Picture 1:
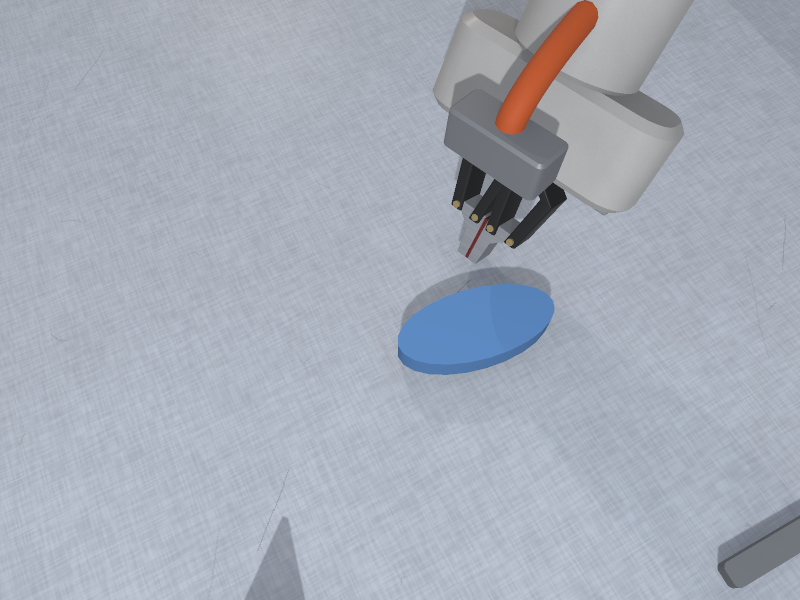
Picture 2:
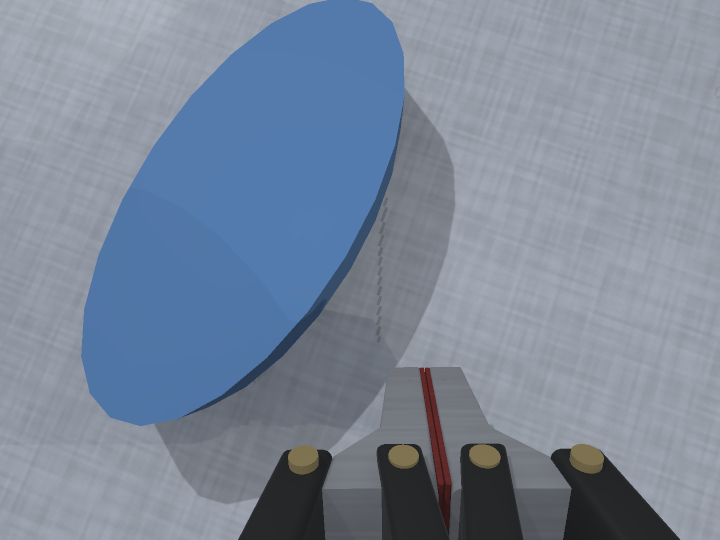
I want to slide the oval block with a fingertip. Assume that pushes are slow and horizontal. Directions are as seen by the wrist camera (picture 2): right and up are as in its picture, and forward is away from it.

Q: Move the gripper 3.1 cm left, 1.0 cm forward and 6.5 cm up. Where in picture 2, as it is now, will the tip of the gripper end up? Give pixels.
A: (282, 115)

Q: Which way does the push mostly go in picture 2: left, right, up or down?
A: up

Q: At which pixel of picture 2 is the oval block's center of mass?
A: (258, 211)

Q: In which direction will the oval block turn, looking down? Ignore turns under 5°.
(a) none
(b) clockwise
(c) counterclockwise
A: c

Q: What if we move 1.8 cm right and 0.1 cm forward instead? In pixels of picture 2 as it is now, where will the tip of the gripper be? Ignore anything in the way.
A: (506, 405)
